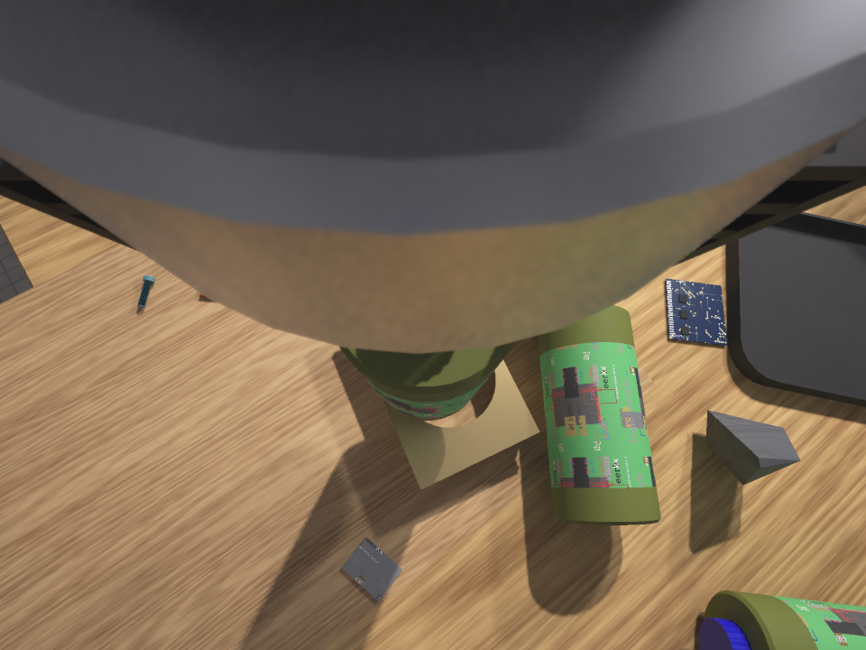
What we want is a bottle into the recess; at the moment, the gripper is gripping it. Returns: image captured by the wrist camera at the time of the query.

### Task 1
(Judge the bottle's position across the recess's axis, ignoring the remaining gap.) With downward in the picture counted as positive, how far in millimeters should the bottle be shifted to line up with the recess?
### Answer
-1.8 mm
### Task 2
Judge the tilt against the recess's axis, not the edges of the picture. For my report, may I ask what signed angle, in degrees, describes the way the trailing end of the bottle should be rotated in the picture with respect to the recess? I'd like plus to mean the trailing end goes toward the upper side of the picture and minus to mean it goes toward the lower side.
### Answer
+3°
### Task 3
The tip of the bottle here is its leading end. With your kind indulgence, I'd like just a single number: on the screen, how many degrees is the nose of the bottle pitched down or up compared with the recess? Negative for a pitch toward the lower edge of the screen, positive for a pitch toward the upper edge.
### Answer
+3°
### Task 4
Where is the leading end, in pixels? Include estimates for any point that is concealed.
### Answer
(427, 366)
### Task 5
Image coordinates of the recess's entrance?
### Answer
(447, 378)
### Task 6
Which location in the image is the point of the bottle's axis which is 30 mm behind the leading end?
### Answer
(427, 356)
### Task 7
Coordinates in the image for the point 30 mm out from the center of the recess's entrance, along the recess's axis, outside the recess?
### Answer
(453, 368)
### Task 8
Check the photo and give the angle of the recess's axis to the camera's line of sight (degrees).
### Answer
13°
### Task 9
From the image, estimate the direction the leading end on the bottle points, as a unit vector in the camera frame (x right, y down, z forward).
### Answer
[0.00, 0.26, 0.97]
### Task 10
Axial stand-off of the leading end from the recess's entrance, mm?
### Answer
Hard to tell from nearly end-on: probably 15 to 49 mm. A side view would help.
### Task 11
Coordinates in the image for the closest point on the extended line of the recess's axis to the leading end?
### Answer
(455, 363)
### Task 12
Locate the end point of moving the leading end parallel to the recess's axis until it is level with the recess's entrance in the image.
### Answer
(423, 380)
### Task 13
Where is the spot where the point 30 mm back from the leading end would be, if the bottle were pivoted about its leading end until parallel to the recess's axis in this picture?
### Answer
(431, 353)
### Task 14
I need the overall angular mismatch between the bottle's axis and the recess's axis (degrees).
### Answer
5°
